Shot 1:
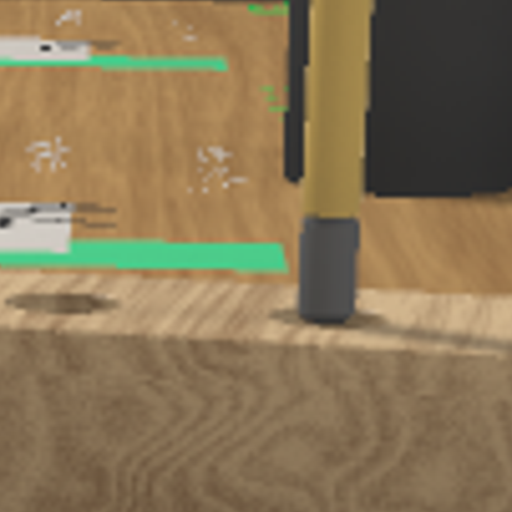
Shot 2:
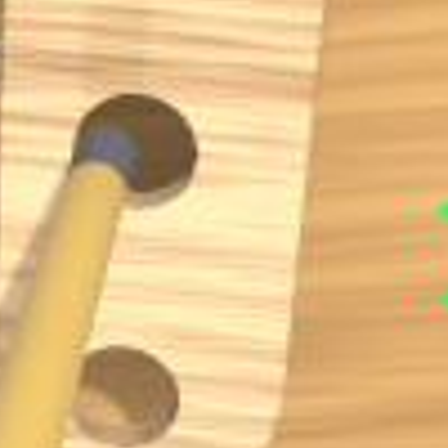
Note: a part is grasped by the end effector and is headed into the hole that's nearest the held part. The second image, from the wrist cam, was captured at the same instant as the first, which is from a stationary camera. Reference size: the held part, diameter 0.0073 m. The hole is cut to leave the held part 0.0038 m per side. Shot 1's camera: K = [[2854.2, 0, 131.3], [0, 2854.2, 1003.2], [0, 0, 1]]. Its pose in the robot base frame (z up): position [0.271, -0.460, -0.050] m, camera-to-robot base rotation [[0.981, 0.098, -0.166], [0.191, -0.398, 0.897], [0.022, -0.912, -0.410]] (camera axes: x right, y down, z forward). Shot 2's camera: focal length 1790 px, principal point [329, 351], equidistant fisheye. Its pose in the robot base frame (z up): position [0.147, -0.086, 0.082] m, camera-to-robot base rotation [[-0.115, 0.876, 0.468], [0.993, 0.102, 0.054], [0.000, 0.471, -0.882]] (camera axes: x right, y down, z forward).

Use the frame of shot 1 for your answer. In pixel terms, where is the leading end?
[325, 320]

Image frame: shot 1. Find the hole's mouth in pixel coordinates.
[329, 316]

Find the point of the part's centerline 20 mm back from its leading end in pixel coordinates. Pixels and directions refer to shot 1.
[333, 154]

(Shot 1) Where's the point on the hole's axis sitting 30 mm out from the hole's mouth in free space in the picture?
[342, 66]

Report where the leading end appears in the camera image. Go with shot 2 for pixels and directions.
[107, 150]

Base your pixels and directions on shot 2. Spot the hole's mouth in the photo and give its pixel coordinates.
[134, 153]

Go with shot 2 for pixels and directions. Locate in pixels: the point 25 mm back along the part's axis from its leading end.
[80, 236]

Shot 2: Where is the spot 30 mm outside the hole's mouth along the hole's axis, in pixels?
[106, 260]

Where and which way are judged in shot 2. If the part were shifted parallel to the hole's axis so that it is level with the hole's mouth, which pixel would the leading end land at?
[107, 150]

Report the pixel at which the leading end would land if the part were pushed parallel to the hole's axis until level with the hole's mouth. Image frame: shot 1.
[325, 321]

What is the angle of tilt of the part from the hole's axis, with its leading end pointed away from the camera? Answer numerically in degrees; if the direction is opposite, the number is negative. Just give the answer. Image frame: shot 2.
0

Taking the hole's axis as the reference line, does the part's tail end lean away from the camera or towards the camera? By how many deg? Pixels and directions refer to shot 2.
0 deg

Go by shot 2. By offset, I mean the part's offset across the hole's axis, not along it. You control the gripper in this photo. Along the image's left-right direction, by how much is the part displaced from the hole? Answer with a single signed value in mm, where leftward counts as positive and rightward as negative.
+3.3 mm

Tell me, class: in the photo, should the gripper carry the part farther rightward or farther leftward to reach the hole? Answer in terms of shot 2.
It should carry it farther rightward.
